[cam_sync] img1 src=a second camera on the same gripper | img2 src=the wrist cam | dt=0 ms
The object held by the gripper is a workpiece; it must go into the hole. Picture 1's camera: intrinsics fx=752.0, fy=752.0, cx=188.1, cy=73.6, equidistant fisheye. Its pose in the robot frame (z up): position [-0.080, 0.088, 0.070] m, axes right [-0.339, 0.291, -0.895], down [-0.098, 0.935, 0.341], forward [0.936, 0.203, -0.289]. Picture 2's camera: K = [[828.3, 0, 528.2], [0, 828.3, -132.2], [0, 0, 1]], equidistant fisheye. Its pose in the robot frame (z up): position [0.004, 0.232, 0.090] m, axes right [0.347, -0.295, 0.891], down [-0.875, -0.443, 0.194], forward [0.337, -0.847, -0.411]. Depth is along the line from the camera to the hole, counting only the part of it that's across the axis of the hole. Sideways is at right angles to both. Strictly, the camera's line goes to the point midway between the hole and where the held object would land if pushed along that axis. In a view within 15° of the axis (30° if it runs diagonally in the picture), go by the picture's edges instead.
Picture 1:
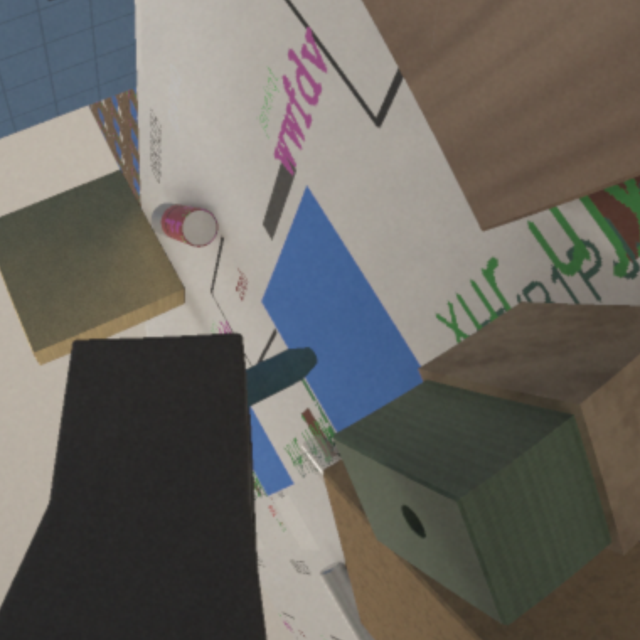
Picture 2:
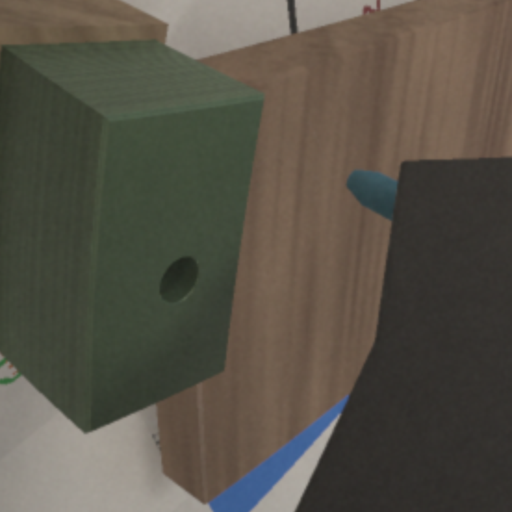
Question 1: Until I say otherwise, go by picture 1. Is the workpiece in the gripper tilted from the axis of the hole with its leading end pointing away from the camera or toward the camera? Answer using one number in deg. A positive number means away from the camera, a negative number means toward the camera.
+5
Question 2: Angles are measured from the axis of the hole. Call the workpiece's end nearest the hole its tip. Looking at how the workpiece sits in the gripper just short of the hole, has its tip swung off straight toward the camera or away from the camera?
Its tip has swung 5° away from the camera.
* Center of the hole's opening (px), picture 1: (413, 521)
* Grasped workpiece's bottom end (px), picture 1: (312, 355)
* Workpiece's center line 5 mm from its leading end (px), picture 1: (279, 372)
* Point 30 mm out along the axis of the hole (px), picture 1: (203, 636)
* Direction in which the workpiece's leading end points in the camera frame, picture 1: [0.89, -0.29, 0.37]
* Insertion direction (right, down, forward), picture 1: [0.89, -0.34, 0.29]
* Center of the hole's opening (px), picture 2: (180, 280)
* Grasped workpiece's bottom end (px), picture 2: (352, 178)
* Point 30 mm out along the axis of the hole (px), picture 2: (442, 433)
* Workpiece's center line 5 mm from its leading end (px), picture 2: (387, 197)
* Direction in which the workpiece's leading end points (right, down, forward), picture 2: [-0.88, -0.28, 0.38]
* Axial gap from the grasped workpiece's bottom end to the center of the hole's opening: 2 mm
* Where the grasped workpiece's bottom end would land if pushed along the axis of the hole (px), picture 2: (342, 173)
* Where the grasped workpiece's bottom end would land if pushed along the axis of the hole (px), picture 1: (322, 350)
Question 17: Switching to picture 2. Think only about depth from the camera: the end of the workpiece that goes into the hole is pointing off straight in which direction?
Toward the camera
